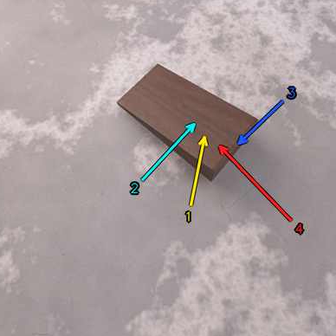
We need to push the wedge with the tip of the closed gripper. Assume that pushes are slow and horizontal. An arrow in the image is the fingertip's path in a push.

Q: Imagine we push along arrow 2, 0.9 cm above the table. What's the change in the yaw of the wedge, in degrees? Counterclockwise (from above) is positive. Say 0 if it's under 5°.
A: 0
